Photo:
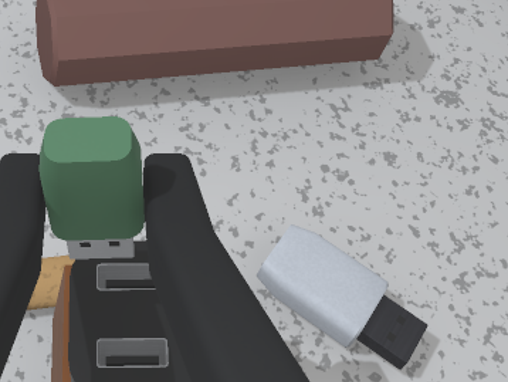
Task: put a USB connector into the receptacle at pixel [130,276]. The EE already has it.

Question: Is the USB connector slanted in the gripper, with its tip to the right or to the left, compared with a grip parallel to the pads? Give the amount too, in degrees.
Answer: Right, 4°
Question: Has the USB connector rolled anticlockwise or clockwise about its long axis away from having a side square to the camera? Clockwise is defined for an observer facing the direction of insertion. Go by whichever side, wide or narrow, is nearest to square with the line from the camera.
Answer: Clockwise
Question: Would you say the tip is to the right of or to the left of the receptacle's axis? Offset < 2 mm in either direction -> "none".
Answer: Left
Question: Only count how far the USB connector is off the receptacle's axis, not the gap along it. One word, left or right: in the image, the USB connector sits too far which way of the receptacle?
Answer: left
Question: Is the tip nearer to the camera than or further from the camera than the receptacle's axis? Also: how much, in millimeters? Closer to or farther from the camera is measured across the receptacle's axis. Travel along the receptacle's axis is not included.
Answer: Further, 2.1 mm
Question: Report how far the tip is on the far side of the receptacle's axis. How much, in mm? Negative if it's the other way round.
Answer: 2.1
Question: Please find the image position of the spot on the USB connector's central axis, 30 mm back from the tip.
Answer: (90, 160)
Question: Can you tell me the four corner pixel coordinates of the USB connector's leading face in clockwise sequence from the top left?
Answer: (69, 238), (133, 236), (134, 258), (69, 260)
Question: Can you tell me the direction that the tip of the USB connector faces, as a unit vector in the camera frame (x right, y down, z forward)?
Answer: [0.07, 0.63, 0.77]
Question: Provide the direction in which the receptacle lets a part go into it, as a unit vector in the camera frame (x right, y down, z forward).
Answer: [0.03, 0.63, 0.78]
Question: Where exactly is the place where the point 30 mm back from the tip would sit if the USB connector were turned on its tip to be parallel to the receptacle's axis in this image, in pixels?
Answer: (96, 161)
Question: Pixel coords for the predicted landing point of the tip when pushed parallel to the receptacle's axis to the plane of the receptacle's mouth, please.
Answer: (102, 267)
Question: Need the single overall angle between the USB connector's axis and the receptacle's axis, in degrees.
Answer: 2°
